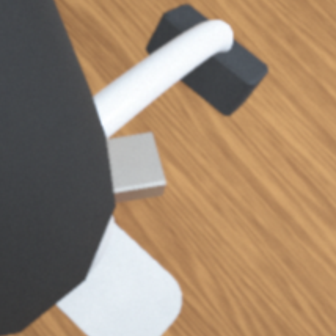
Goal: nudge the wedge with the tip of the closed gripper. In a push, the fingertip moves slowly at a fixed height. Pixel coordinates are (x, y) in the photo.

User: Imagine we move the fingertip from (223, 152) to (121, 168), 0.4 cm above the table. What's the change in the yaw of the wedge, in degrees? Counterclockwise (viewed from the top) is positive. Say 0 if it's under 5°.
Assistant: 36
